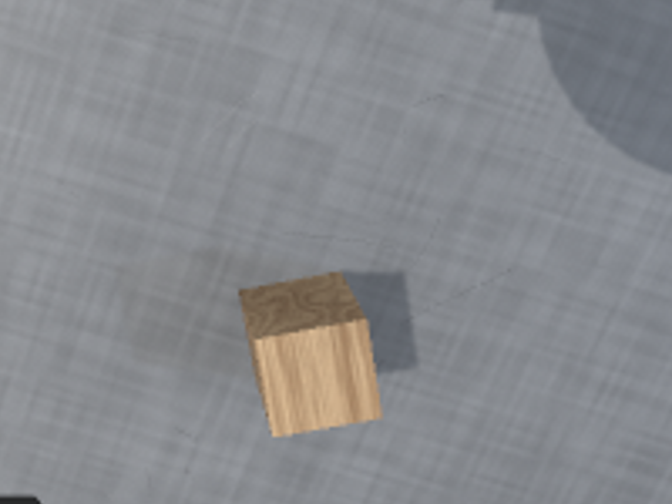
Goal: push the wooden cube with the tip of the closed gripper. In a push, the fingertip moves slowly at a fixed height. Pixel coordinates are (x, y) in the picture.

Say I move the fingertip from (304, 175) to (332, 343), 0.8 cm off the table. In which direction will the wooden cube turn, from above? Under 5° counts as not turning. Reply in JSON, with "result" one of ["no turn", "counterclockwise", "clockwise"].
{"result": "clockwise"}
